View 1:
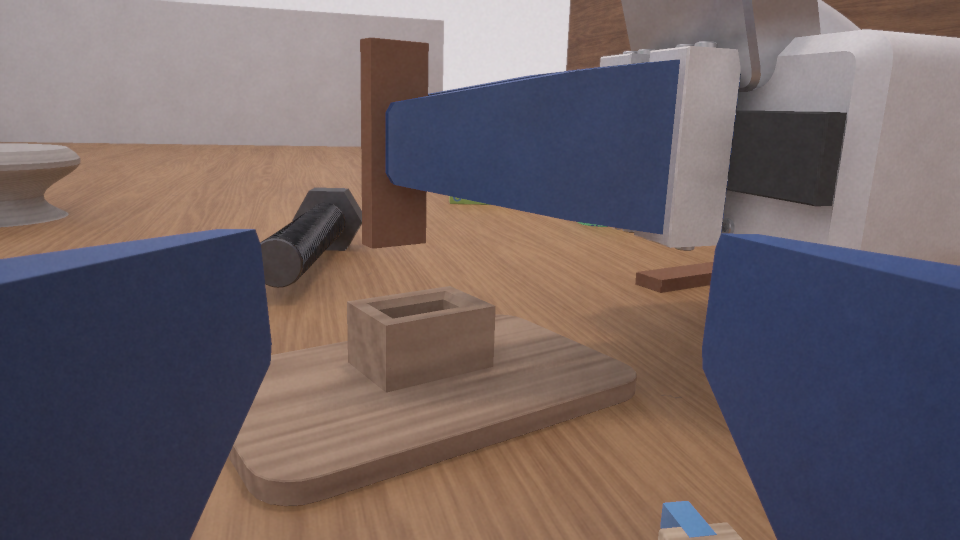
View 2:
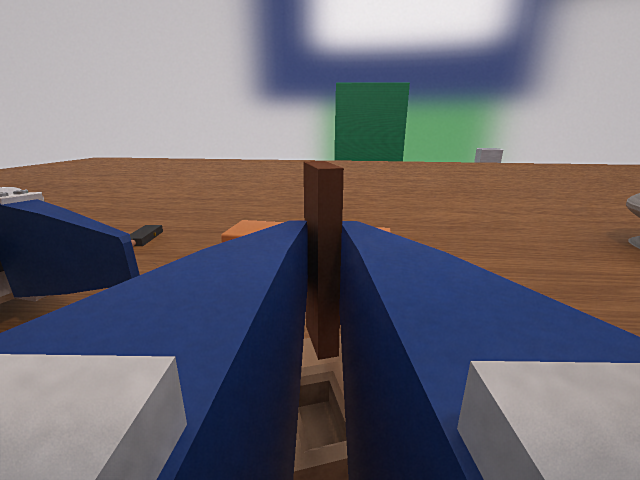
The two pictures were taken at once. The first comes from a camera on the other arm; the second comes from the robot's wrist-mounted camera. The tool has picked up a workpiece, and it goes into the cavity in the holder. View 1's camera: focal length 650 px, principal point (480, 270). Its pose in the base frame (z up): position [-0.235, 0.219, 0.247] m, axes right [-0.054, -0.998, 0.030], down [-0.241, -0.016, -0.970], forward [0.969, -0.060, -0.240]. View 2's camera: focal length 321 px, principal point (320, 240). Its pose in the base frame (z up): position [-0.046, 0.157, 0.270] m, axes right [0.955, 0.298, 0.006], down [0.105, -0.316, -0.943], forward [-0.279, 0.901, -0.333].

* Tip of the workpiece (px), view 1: (394, 243)
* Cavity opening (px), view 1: (421, 303)
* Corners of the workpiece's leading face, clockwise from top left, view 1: (362, 244), (415, 239), (426, 243), (372, 248)
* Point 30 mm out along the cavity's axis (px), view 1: (422, 192)
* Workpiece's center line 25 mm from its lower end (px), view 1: (394, 146)
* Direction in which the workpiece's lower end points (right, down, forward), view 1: [-0.03, 0.97, 0.24]
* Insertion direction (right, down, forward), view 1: [-0.03, 0.97, 0.24]
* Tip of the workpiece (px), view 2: (321, 340)
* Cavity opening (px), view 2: (320, 405)
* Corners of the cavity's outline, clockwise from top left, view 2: (293, 382), (329, 375), (352, 434), (308, 444)
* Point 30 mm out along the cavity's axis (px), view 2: (320, 314)
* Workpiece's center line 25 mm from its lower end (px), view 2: (321, 261)
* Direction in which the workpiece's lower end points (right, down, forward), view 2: [0.00, 0.94, 0.33]
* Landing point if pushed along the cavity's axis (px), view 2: (320, 386)
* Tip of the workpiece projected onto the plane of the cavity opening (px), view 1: (394, 305)
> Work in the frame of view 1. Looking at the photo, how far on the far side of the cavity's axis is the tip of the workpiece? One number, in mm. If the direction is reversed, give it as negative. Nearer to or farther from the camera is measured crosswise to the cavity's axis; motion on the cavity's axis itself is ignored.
-1.6
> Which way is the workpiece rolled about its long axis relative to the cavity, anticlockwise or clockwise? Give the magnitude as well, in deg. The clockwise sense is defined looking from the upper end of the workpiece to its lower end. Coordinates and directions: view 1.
0°
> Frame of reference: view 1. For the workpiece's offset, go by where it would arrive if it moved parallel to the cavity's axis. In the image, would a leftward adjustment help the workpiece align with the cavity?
No
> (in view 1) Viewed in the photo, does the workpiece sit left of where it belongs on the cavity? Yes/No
Yes
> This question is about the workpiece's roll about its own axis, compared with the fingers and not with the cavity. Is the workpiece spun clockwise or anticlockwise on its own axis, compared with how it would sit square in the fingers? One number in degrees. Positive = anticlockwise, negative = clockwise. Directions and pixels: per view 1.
+15
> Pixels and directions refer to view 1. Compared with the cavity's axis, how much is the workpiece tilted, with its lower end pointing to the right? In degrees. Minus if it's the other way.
0
